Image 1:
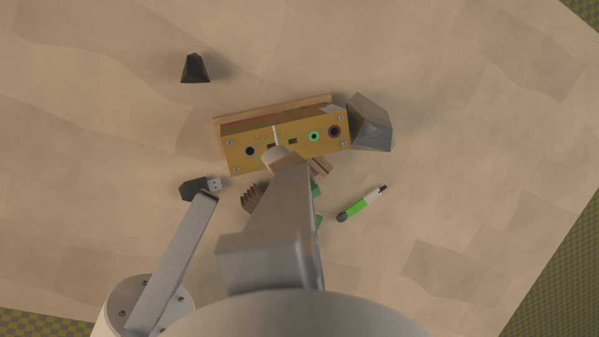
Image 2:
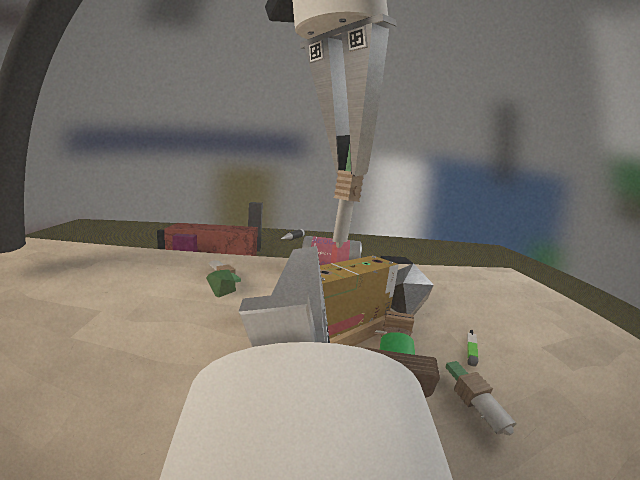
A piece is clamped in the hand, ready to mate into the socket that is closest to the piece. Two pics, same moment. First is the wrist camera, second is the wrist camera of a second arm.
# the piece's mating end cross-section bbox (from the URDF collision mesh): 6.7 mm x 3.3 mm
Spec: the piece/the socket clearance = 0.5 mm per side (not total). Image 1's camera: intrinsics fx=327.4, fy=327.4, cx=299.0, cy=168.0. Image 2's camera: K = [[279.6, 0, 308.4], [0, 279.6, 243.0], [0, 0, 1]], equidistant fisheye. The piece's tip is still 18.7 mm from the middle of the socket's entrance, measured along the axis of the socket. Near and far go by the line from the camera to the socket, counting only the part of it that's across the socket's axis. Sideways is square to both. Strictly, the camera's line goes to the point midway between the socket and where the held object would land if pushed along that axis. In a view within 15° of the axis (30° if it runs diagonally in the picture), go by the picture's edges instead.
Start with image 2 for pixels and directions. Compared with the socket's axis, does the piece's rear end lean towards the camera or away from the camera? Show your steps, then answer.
If it were straight, the piece would be seen about 76° from end-on
It's seen about 79° from end-on
Its rear end leans 79 - 76 = 3° away from the camera, so its leading end points towards the camera
Answer: away

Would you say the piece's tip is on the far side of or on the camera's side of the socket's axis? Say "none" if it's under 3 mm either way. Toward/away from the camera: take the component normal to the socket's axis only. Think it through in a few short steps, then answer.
Image 2: leading end at (338, 247), socket at (340, 269)
Image 1: leading end at (271, 150), socket at (271, 146)
Let g be the gap along the axis, d the offset away from image 2's camera, and s the offset to the right in image 2
s ≈ -3.1 mm
In image 2 it looks 17.5 mm out along the axis: 0.95 g + 0.31 d = 17.5
In image 1 it looks -1.9 mm across the axis (right is positive): 0.91 d + 0.41 s = -1.9
Solving: g = 18.6 mm, d = -0.7 mm
Answer: none

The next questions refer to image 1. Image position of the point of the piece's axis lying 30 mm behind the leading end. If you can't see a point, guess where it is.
(282, 163)

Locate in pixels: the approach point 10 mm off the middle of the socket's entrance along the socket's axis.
(273, 149)

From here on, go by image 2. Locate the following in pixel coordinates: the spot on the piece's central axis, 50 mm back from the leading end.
(349, 186)

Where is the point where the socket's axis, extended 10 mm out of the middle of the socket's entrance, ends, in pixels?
(341, 257)

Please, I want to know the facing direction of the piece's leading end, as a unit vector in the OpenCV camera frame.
[-0.15, 0.97, 0.20]

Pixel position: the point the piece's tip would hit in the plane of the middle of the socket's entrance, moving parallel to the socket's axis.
(336, 269)

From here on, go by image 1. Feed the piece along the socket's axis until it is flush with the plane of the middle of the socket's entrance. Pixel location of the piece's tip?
(268, 144)
